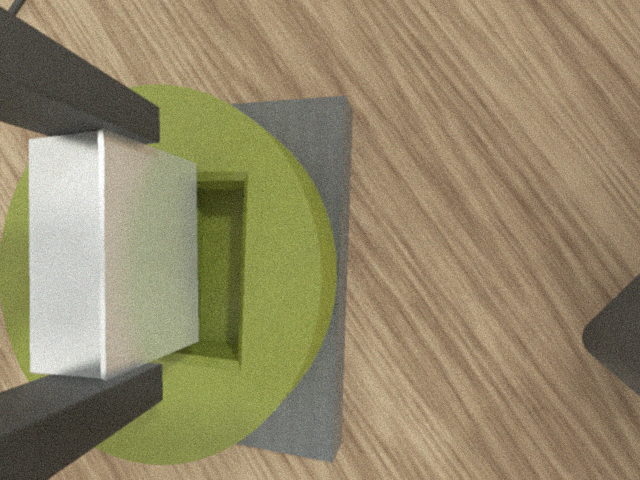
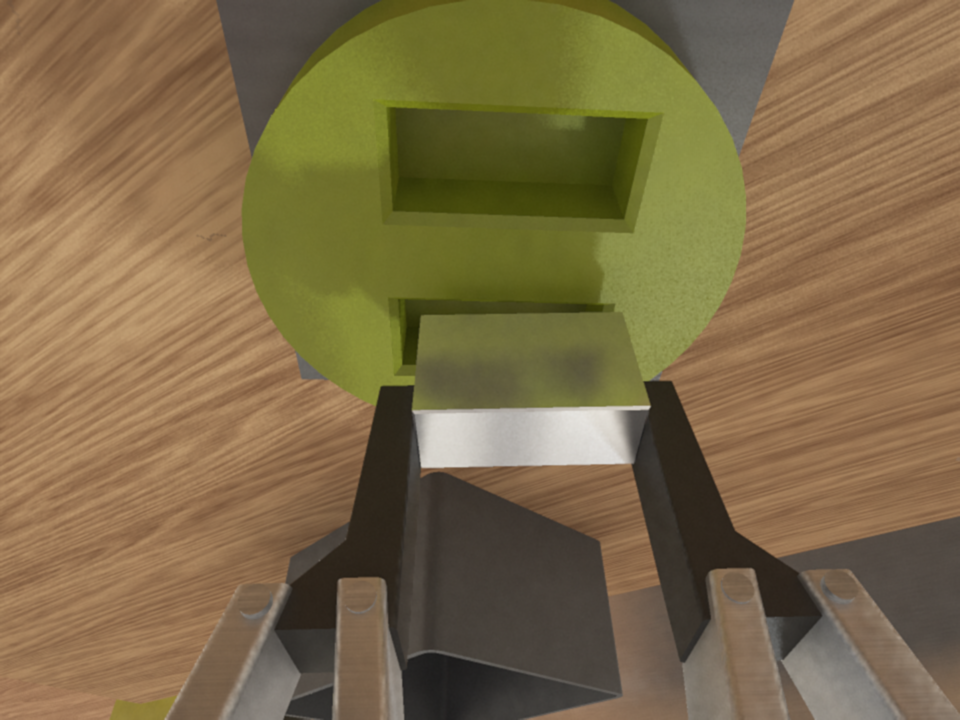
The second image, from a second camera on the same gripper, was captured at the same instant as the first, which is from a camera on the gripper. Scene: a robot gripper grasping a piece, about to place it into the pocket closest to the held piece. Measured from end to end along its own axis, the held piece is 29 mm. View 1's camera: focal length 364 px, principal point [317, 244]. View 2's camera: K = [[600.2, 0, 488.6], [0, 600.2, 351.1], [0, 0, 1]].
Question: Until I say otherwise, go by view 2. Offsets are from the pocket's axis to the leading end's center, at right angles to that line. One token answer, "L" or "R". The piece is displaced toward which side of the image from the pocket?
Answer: R
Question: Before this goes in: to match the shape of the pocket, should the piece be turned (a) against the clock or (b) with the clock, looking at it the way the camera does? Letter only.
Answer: b
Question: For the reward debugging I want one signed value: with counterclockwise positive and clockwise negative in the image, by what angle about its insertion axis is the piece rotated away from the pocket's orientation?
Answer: 3°
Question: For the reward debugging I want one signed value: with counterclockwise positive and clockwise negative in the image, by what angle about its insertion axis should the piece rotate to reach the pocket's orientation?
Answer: -3°
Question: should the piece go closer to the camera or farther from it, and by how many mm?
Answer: farther from the camera, 5 mm
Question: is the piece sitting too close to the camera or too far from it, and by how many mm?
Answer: too close to the camera, 5 mm
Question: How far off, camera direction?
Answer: 5 mm too close to the camera.
